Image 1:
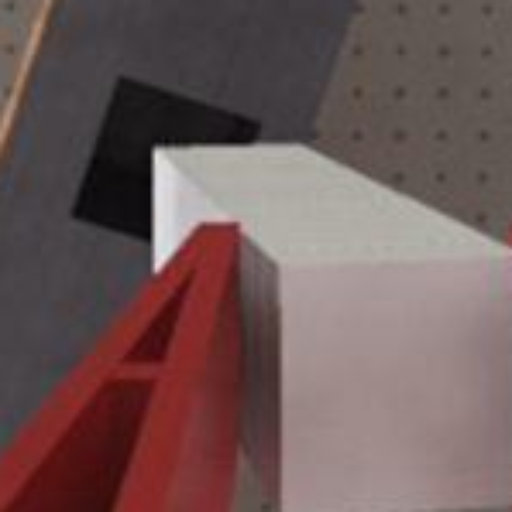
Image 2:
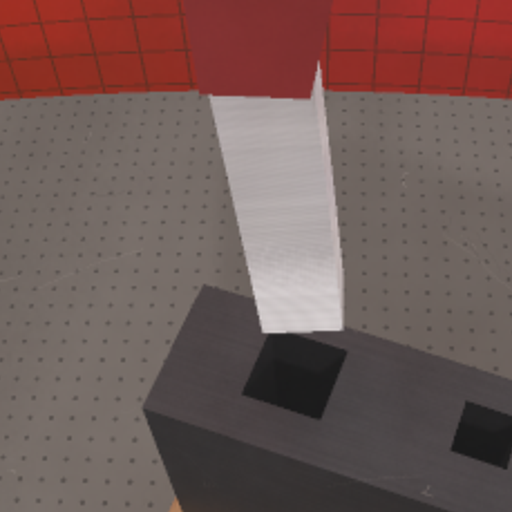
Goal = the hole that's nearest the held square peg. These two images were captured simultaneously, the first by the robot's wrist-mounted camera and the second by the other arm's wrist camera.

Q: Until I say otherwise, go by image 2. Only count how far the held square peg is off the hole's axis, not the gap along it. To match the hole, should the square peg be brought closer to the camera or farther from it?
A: Closer
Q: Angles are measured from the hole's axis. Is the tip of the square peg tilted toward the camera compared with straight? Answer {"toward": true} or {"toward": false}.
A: {"toward": true}
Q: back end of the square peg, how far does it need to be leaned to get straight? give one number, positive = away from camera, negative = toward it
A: -7°
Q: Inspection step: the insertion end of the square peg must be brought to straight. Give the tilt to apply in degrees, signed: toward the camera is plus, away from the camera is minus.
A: -7°
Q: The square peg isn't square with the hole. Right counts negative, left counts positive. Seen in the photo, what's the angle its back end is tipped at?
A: 5°
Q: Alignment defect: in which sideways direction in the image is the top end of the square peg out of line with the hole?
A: Left
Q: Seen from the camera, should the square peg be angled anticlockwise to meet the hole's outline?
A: No
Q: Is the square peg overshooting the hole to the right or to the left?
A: right
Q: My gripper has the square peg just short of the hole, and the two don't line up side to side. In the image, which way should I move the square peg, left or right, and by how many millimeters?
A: Left, 2 mm
